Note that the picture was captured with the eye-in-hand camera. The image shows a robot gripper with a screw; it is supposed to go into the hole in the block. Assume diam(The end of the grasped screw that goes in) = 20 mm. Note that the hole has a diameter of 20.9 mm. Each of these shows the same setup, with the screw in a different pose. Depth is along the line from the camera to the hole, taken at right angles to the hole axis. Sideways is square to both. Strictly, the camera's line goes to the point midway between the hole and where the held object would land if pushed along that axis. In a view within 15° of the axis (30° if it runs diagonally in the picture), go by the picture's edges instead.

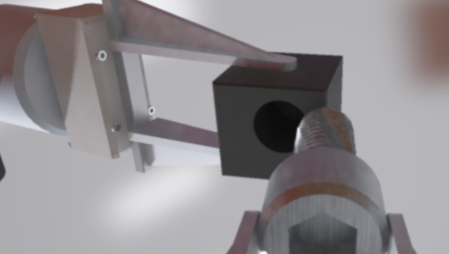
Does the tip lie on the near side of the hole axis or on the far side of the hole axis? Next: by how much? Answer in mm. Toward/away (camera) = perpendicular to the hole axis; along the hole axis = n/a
near side, 7.8 mm
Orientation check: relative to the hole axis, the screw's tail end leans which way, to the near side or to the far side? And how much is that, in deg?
near side, 4 degrees
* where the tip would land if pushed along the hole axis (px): (327, 128)

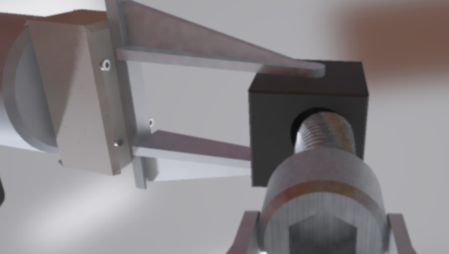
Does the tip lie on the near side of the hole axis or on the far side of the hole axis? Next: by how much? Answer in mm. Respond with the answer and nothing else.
near side, 0.2 mm
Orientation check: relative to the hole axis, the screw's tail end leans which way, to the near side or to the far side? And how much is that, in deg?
near side, 1 degree
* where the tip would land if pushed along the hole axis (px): (325, 134)

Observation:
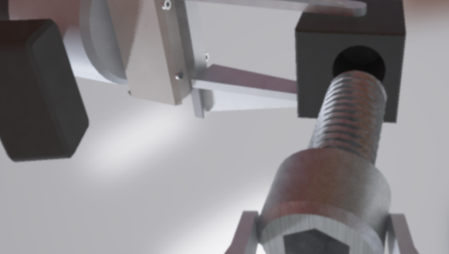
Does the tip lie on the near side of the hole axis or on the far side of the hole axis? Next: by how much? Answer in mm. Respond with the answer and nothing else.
near side, 5.5 mm
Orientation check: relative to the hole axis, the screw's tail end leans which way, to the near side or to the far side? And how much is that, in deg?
far side, 9 degrees
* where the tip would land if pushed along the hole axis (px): (361, 57)

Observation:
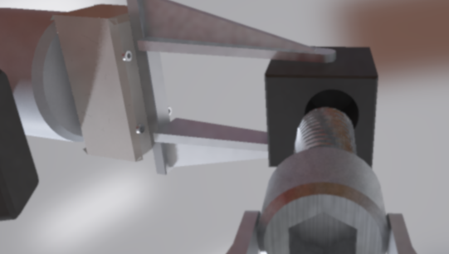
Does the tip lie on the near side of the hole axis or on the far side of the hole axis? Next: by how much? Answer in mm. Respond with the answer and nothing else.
far side, 0.3 mm
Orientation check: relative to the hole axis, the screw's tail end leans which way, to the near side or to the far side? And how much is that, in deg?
0 degrees
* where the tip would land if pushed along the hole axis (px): (326, 116)

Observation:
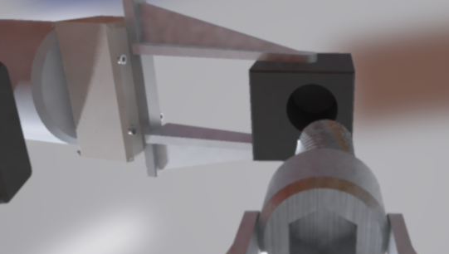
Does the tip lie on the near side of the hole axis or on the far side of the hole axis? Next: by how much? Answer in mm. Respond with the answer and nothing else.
far side, 5.3 mm
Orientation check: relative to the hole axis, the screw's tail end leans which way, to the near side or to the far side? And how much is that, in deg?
0 degrees
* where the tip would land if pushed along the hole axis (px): (326, 123)

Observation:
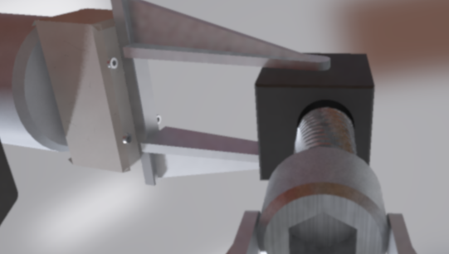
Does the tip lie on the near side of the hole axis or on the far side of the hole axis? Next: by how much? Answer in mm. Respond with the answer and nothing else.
0.0 mm
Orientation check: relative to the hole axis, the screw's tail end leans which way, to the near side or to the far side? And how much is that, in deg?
0 degrees
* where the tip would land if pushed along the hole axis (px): (325, 127)

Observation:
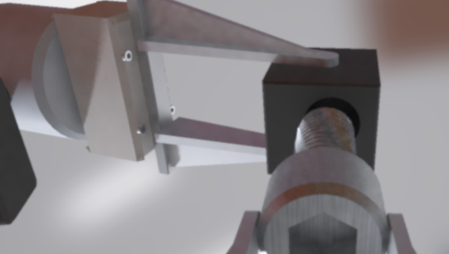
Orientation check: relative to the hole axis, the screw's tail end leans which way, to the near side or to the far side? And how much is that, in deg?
near side, 2 degrees
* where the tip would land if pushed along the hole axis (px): (326, 123)
